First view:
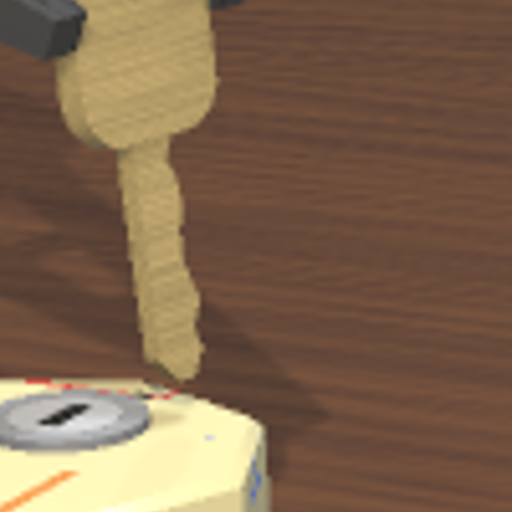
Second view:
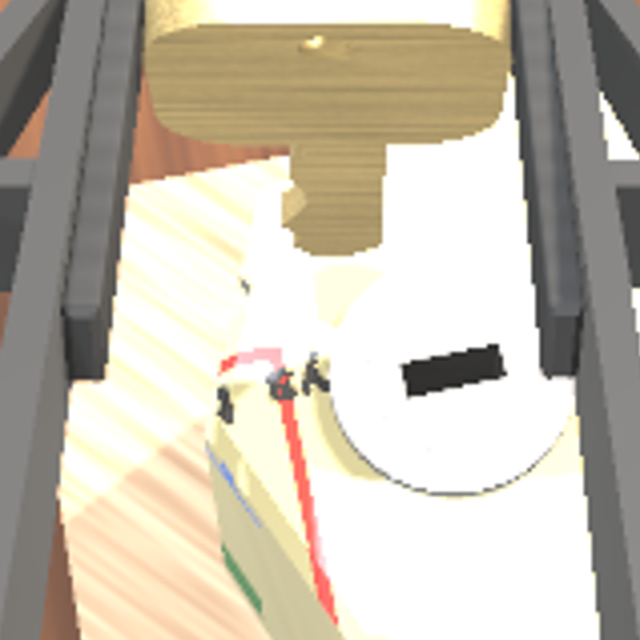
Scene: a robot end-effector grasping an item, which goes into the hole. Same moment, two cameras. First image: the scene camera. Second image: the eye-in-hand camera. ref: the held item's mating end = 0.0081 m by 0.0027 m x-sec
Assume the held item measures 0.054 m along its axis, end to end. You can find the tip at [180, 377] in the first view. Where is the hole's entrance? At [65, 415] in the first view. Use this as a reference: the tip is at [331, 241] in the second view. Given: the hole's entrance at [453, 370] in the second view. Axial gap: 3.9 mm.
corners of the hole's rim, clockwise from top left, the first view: [35, 423], [72, 403], [94, 406], [57, 427]
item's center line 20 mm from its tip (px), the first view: [157, 217]
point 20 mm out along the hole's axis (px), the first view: [53, 258]
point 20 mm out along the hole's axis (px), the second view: [466, 283]
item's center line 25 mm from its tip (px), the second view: [330, 144]
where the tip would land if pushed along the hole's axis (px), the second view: [331, 259]
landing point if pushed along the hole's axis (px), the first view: [182, 408]
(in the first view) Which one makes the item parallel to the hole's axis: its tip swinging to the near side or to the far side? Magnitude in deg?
4° to the far side
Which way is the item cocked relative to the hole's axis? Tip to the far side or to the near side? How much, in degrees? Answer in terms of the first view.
4° to the near side
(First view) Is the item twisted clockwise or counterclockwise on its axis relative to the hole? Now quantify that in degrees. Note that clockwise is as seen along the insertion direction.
12° clockwise
